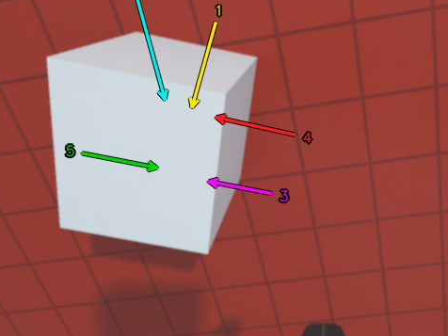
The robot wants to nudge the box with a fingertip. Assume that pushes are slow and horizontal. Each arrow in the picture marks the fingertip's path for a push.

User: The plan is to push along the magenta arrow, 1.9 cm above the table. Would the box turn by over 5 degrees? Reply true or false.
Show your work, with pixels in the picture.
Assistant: The push goes from (270, 193) to (209, 181).
In the picture, it goes mostly left.
The center of mass is at (169, 133). Projected to the push's height, it's at (183, 118).
The push's line passes below the center of mass.
Pushing left, below the center of mass, turns it clockwise.
Answer: true
